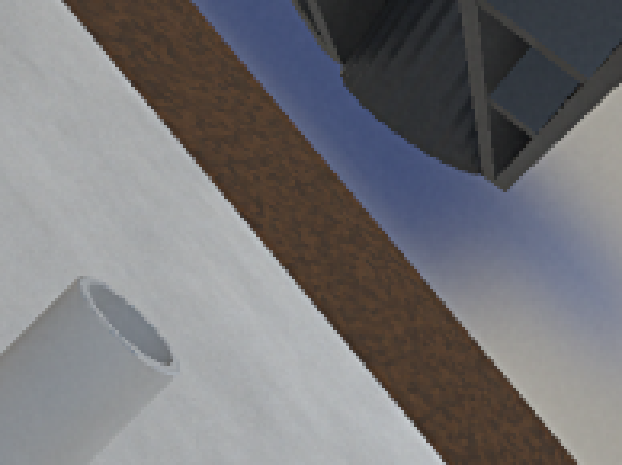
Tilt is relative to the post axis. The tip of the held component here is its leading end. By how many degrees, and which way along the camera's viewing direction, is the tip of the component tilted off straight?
13° away from the camera
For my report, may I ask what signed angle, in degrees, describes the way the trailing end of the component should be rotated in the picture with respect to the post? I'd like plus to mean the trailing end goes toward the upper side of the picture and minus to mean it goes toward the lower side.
-11°
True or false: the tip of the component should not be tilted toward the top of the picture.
False
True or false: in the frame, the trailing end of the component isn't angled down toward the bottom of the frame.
True
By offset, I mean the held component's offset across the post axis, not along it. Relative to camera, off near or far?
Far
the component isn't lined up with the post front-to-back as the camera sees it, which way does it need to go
forward, toward the camera
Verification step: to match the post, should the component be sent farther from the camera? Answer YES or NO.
NO
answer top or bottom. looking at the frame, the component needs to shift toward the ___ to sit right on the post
top
